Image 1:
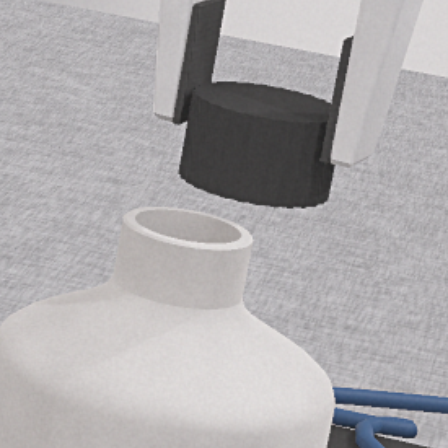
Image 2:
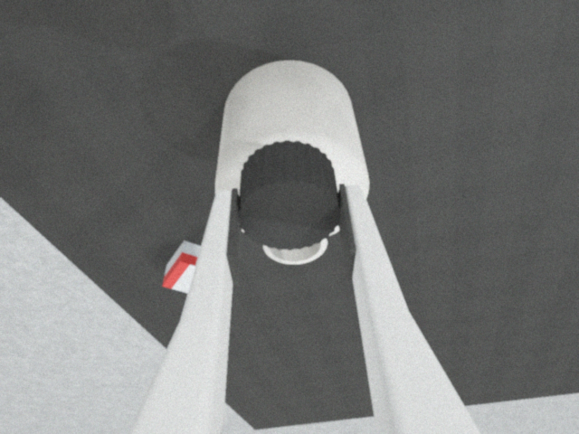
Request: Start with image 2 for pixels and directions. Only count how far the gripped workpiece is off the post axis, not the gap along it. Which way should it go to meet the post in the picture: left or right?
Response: Right

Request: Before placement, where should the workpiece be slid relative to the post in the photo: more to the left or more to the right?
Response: It should be slid more to the right.

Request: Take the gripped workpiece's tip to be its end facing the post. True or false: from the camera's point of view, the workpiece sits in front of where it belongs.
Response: True

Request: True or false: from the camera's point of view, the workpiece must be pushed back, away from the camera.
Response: True

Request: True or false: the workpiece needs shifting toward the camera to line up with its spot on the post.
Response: False
